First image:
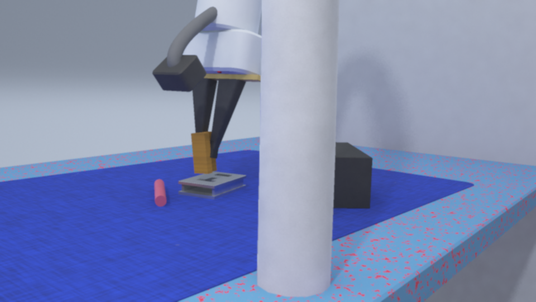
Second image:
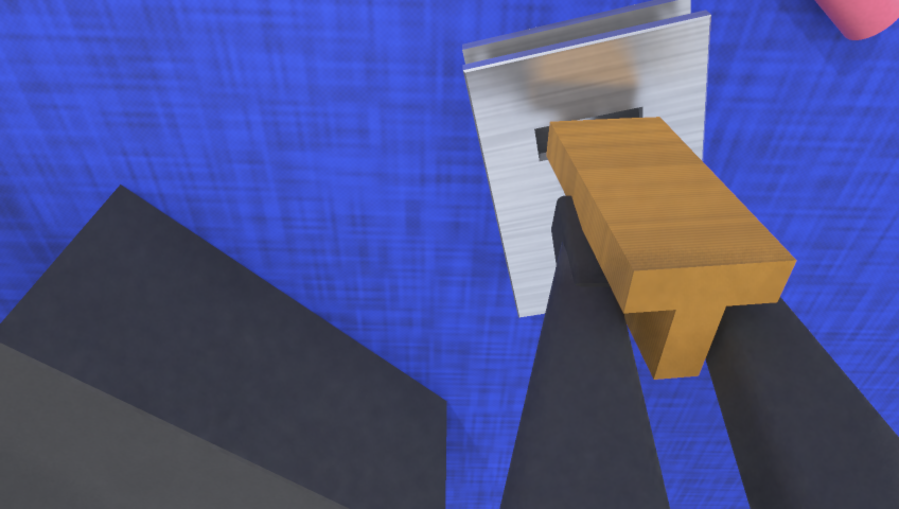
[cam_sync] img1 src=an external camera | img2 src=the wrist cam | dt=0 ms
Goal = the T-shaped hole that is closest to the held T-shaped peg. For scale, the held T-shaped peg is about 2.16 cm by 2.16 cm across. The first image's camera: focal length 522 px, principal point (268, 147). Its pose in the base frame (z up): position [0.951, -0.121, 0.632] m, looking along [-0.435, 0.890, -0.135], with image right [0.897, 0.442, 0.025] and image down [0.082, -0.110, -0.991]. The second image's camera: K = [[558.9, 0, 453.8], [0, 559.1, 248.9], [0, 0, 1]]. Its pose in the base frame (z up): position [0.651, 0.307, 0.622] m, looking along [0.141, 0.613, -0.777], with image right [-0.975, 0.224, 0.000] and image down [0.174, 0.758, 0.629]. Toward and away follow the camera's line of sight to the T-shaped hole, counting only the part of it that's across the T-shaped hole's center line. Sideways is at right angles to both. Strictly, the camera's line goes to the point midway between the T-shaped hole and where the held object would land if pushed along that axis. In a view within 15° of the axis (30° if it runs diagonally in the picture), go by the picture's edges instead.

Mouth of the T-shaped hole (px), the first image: (209, 179)
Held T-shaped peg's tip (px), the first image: (208, 172)
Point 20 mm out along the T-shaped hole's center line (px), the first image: (209, 161)
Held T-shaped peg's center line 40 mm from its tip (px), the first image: (204, 136)
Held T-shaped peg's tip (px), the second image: (596, 169)
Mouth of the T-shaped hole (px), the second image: (591, 163)
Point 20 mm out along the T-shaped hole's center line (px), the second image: (611, 216)
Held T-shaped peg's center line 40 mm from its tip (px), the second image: (679, 302)
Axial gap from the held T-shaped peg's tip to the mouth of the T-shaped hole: 9.0 mm
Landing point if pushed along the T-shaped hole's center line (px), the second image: (588, 147)
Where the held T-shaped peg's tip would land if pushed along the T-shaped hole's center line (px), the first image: (207, 179)
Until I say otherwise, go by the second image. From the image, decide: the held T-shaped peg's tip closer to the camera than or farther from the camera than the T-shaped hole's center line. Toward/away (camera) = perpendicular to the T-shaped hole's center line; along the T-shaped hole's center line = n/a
Closer
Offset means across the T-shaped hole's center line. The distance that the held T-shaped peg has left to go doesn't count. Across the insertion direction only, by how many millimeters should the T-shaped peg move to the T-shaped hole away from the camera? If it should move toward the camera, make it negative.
+4.2 mm
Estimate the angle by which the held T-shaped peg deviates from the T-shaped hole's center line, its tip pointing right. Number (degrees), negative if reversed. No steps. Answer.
-6
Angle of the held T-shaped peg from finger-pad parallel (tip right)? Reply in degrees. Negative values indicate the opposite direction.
-6
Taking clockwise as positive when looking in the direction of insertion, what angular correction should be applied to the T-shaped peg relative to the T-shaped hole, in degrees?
-13°
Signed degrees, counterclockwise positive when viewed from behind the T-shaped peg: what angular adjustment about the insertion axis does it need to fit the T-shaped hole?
+13
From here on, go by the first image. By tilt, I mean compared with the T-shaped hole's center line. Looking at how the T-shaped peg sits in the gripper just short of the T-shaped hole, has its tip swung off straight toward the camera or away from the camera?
Its tip has swung 3° toward the camera.
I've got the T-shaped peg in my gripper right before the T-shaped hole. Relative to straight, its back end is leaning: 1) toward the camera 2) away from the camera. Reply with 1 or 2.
2
